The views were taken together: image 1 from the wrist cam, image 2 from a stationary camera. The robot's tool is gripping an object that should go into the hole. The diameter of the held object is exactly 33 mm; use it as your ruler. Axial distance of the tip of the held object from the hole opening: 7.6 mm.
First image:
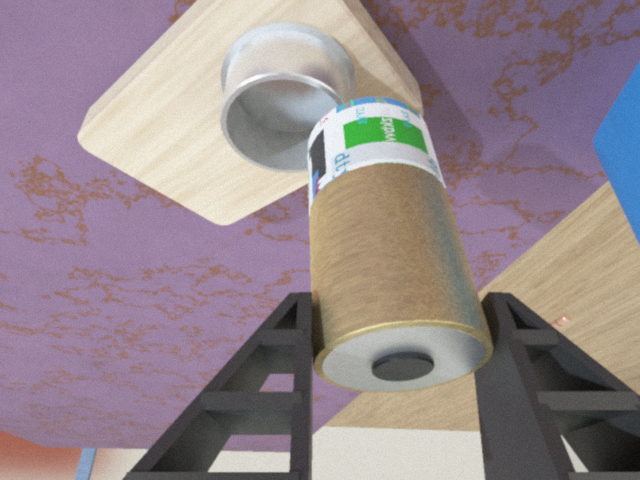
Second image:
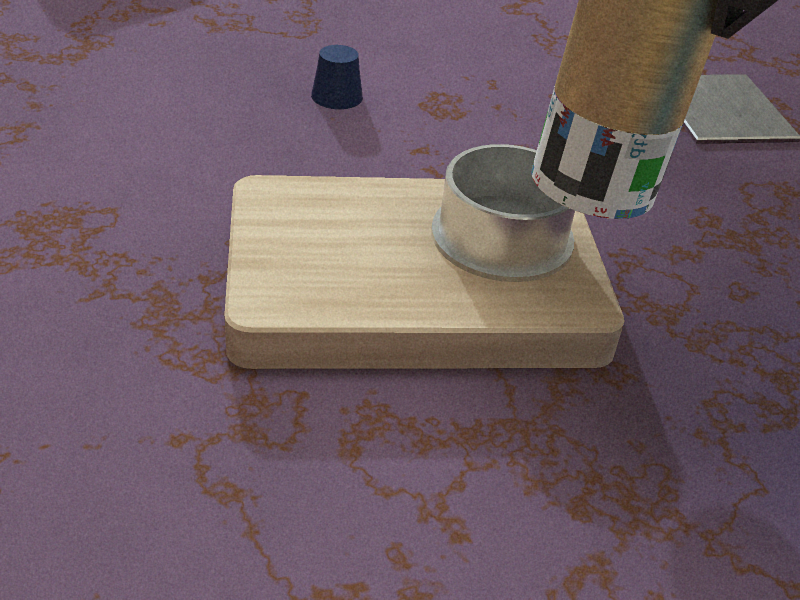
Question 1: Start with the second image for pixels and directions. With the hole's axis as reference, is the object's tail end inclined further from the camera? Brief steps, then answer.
If it were straight, the object would be seen about 58° from end-on
It's seen about 63° from end-on
Its tail end leans 63 - 58 = 5° further from the camera, so its tip points nearer to the camera
Answer: Yes

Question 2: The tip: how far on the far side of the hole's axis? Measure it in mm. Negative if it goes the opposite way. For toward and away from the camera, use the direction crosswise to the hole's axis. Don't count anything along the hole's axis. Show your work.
The second image: tip at [592, 185], hole at [512, 179]
The first image: tip at [367, 149], hole at [286, 130]
Let g be the gap along the axis, d the offset away from the second image's camera, and s the offset to the right in the second image
s ≈ 21.2 mm
In the second image it looks 1.8 mm out along the axis: 0.85 g + 0.53 d - 0.02 s = 1.8
In the first image it looks 3.2 mm out along the axis: 0.69 g - 0.65 d - 0.33 s = 3.2
Solving: g = 7.5 mm, d = -7.8 mm
Answer: -7.8

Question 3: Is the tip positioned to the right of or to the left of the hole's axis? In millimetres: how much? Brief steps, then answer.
Tip at [592, 185], hole at [512, 179]
Gap along the axis ≈ 7.6 mm
Pushed straight in, it lands at [586, 209]
Its miss has a component of 78.4 px to the right
Scale that way ≈ 3.7 px/mm
Offset = 78.4 / 3.7 = 21.2 mm
Answer: Right, 21.2 mm

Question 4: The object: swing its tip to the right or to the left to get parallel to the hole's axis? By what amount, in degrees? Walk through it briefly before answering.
Tip at [592, 185]
30 mm back along its center line: [626, 80]
If it were straight, that would be at [617, 83]
The difference has a component of 8.4 px to the right
At about 4.14 px/mm, that's 8.4 / 4.14 = 2.0 mm
Its tail end leans asin(2.0 / 30) = 4° that way, so its tip points to the left
Answer: Right, 4°
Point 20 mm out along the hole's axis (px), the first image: [283, 184]
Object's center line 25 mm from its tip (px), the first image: [378, 217]
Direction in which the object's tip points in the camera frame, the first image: [-0.04, -0.78, 0.62]
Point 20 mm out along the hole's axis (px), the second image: [524, 115]
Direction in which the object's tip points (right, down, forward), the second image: [-0.16, 0.79, 0.59]
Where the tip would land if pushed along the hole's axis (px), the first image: [366, 129]

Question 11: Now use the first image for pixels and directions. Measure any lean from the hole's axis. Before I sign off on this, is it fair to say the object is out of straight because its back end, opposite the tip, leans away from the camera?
No

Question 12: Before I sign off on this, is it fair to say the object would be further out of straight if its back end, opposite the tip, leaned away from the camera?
No

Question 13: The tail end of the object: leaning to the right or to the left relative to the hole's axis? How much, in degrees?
Right, 2°

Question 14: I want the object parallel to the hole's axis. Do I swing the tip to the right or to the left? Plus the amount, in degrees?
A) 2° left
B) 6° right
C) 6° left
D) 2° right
D
